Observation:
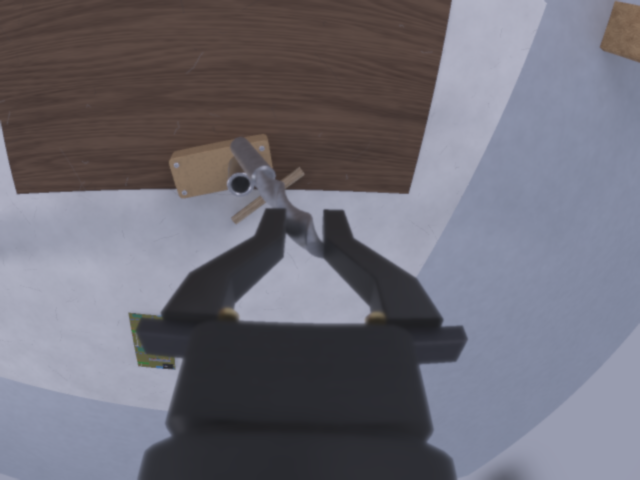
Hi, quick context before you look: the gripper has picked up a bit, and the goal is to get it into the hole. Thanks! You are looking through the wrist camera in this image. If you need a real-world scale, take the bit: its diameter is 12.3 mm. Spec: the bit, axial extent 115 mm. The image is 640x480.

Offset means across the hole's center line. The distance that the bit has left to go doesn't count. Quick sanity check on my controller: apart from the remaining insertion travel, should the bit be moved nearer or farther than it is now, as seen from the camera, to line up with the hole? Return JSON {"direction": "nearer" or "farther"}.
{"direction": "farther"}
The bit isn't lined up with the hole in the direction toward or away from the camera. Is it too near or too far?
Too near
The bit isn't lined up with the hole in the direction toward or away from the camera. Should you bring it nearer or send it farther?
Farther
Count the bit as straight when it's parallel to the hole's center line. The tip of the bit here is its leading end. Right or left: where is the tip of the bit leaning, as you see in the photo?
left
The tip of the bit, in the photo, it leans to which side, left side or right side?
left
